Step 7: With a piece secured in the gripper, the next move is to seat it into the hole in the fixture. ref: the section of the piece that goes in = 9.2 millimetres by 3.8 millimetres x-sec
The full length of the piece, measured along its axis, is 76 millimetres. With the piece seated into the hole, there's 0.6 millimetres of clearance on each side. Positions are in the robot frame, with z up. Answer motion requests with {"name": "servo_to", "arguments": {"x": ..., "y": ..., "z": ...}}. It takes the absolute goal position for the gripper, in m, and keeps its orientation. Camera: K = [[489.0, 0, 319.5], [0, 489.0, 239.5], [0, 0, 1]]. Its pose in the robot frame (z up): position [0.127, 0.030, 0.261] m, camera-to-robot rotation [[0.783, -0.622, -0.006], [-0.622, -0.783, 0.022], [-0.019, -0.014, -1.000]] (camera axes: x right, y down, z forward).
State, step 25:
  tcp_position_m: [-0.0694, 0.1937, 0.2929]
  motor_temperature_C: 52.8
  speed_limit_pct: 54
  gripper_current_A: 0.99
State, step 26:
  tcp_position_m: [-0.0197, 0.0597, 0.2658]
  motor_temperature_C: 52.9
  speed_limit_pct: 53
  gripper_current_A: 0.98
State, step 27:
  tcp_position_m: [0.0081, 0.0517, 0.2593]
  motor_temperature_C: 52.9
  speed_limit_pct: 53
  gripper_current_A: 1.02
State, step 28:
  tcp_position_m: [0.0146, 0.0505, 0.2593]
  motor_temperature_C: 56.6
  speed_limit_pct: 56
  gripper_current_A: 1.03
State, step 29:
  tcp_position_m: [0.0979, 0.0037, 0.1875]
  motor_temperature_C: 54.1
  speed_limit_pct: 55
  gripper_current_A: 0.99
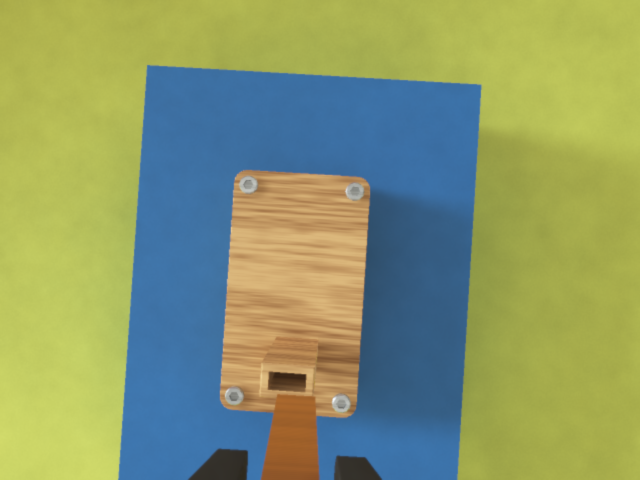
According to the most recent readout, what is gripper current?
0.99 A
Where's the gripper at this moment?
[0.0979, 0.0037, 0.1875]
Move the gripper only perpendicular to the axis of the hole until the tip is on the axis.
{"name": "servo_to", "arguments": {"x": 0.0955, "y": 0.0063, "z": 0.1875}}
